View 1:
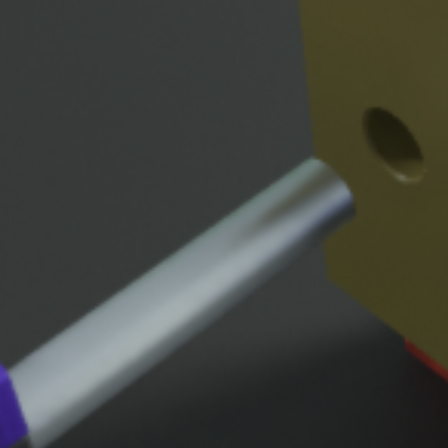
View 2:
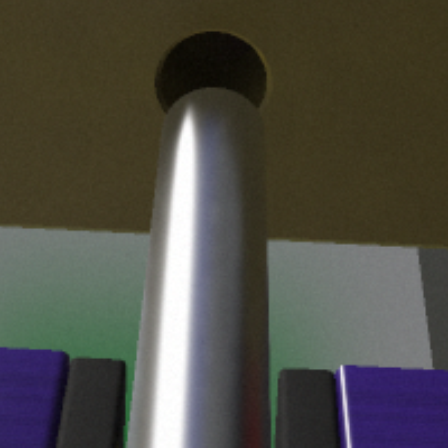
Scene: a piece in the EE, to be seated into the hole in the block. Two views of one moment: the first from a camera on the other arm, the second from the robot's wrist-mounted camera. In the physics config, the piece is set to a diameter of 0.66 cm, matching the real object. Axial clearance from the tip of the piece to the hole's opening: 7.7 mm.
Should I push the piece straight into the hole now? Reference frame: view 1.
Yes. It's lined up and straight, so guide it straight in.
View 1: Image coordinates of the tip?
[328, 191]
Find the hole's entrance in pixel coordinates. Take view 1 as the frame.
[392, 145]
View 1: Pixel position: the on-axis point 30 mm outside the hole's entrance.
[129, 334]
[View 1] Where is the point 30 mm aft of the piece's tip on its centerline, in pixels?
[53, 389]
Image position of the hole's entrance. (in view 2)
[213, 83]
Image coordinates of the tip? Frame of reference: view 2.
[213, 135]
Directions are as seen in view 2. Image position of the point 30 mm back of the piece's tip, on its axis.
[200, 415]
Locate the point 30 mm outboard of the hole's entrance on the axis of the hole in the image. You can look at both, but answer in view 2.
[201, 324]
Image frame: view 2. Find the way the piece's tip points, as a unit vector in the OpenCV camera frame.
[0.03, -0.26, 0.96]
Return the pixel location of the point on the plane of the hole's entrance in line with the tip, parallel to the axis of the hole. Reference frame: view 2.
[215, 85]
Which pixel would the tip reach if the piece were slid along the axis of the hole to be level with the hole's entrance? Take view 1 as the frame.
[391, 146]
